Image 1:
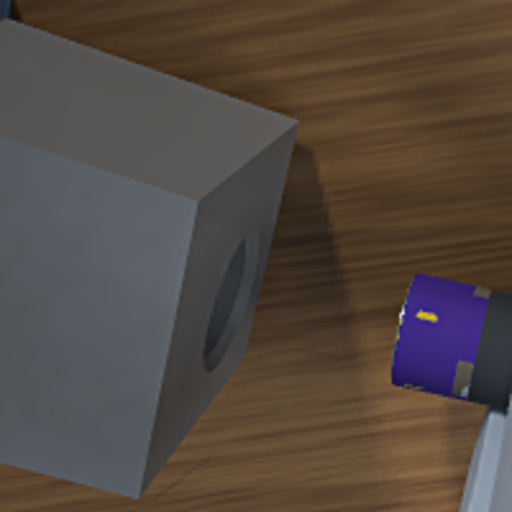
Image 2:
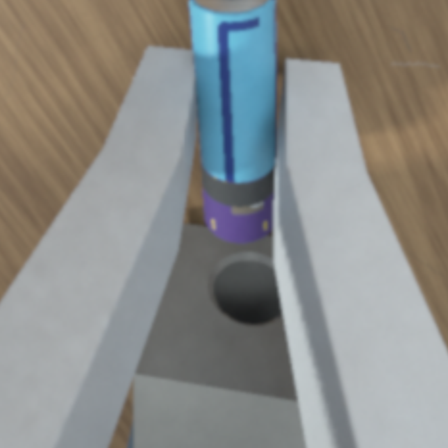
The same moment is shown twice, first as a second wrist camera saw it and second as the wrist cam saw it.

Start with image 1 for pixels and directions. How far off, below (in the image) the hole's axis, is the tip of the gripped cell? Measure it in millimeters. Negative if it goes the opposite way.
-3.1
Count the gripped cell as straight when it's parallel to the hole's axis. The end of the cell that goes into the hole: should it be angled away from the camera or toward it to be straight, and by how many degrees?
Toward the camera, 2°
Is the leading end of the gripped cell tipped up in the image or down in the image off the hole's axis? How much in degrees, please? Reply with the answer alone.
5 degrees down
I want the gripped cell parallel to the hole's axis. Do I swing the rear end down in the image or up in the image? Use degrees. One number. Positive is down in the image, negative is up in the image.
5
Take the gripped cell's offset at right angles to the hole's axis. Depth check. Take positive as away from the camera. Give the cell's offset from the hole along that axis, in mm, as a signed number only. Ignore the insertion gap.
-1.6
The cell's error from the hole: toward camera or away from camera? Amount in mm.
Toward camera, 1.6 mm.
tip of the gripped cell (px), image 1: (403, 328)
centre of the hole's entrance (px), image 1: (232, 301)
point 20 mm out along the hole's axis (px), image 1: (395, 351)
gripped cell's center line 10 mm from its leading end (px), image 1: (483, 346)
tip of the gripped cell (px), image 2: (241, 215)
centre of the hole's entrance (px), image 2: (251, 287)
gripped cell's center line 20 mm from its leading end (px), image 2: (237, 135)
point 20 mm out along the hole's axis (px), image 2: (258, 218)
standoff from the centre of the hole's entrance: 20.1 mm
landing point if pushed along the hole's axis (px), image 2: (234, 285)
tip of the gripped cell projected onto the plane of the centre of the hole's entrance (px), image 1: (237, 276)
